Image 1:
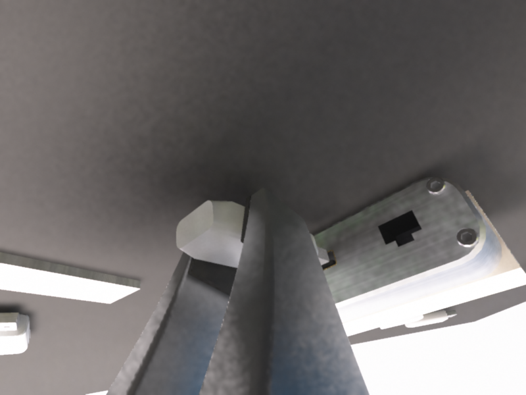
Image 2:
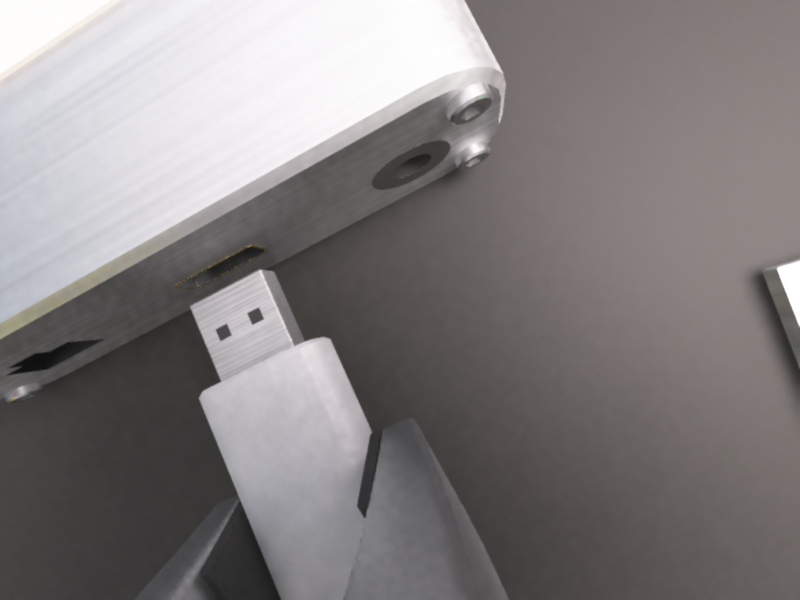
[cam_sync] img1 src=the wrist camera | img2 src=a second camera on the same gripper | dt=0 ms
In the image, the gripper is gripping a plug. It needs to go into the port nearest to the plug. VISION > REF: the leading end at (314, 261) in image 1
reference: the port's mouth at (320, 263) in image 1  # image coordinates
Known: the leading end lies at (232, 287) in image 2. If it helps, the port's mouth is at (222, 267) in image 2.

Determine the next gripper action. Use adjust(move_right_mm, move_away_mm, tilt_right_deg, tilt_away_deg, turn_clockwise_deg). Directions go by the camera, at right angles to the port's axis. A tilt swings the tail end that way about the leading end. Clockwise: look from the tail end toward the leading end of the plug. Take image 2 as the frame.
adjust(-0.2, 0.0, 0, 0, 0)

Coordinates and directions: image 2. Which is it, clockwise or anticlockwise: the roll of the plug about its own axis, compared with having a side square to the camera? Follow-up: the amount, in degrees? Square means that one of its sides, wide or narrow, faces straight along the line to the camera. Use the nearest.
anticlockwise, 27°
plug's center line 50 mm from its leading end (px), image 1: (203, 227)
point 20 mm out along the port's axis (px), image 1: (285, 253)
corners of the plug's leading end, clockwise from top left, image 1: (300, 262), (326, 249), (330, 261), (303, 273)
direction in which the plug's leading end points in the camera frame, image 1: [0.68, 0.32, 0.66]
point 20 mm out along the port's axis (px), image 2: (277, 395)
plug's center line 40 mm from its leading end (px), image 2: (346, 554)
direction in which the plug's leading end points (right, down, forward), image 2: [-0.42, -0.90, 0.11]
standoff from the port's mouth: 3.3 mm
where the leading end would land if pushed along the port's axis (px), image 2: (223, 267)
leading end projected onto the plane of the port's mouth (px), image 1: (319, 263)
